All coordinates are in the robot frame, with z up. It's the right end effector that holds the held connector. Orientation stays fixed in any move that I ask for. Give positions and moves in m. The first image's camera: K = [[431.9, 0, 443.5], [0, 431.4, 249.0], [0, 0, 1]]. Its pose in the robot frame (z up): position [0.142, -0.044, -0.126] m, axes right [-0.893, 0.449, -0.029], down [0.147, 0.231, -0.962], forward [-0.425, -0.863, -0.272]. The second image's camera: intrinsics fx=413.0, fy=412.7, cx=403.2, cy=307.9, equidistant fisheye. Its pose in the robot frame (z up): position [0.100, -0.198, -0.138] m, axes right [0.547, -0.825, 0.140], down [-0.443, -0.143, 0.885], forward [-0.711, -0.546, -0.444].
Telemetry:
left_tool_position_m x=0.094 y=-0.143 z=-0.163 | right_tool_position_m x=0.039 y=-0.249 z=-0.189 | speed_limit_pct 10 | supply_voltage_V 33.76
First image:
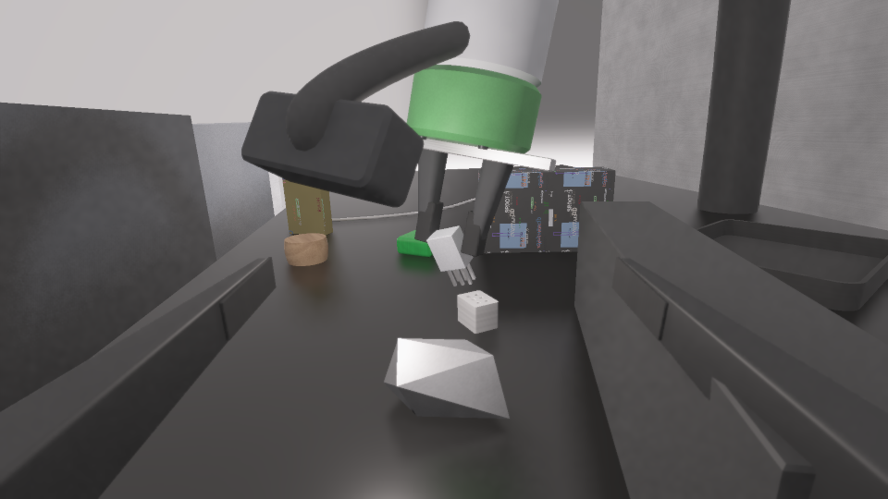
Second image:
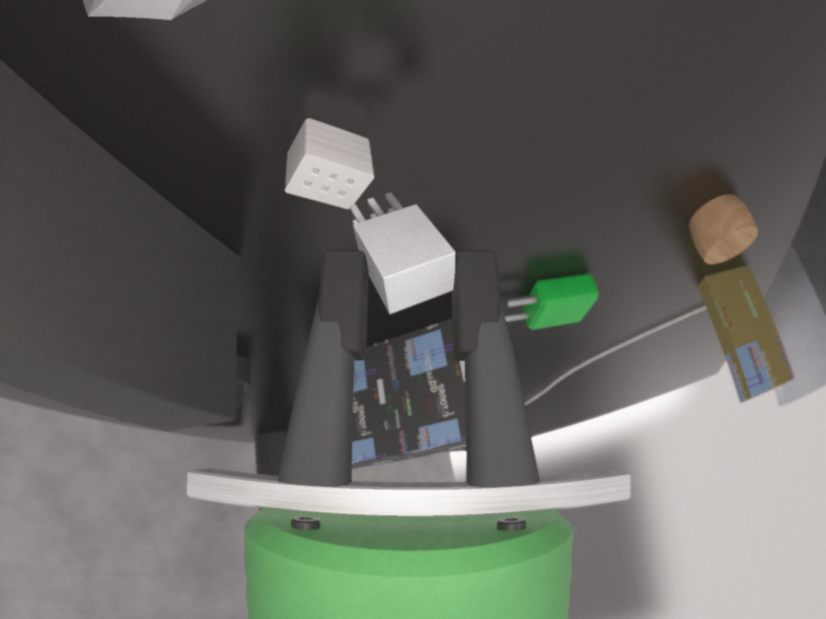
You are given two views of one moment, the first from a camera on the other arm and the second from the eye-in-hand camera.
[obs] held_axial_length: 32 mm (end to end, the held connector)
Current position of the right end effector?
x=0.039 y=-0.249 z=-0.189

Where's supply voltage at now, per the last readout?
33.76 V

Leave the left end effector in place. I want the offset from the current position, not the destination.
x=0.000 y=0.000 z=0.000
